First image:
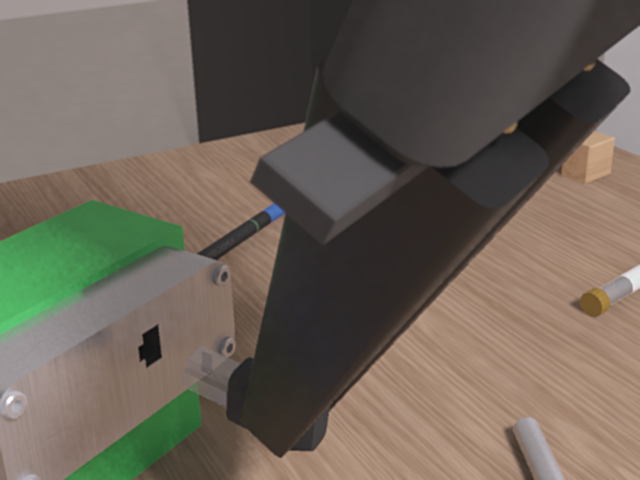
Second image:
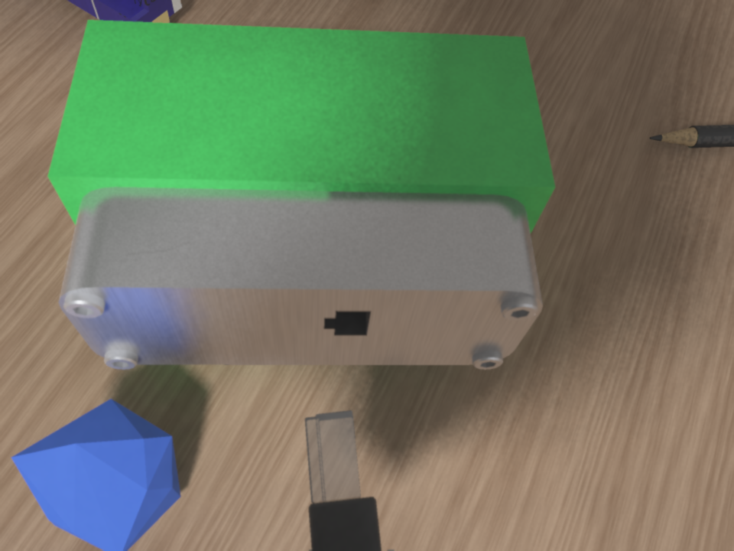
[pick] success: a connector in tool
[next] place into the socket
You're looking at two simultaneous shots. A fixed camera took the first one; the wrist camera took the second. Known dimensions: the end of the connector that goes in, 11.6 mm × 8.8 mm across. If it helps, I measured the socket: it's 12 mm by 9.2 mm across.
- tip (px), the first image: [193, 366]
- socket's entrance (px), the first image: [152, 346]
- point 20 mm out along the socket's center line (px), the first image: [203, 366]
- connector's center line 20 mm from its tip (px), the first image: [252, 395]
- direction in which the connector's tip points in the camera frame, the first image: [-0.87, -0.35, 0.36]
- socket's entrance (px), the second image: [351, 323]
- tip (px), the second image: [334, 415]
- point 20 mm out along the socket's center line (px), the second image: [353, 420]
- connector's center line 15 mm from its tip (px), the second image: [342, 500]
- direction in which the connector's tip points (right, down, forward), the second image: [-0.11, -0.94, 0.31]
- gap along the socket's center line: 19.7 mm
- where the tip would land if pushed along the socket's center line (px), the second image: [334, 320]
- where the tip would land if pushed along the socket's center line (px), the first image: [143, 346]

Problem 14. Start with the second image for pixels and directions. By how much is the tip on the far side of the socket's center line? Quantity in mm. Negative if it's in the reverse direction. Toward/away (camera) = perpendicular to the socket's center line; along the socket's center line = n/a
-1.9

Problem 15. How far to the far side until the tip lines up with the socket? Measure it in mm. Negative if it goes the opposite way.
1.9

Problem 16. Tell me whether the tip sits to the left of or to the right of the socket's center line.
left

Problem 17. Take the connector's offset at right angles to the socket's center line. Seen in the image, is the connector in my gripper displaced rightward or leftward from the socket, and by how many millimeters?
Leftward, 3.5 mm

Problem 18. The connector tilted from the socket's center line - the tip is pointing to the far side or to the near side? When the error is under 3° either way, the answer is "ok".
near side

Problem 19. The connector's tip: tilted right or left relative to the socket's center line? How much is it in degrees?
left, 5°

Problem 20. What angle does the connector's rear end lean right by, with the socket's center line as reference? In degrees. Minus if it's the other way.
5
